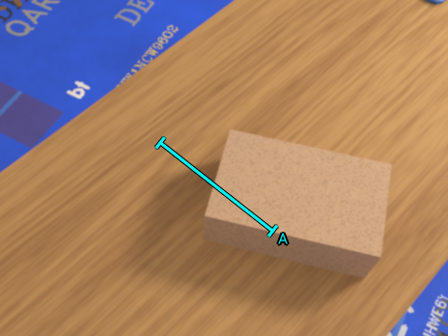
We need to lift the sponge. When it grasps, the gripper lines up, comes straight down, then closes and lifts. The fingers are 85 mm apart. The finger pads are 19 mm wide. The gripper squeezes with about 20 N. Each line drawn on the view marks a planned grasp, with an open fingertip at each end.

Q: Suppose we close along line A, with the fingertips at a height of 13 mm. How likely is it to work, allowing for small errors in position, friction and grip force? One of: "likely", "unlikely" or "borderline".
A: unlikely
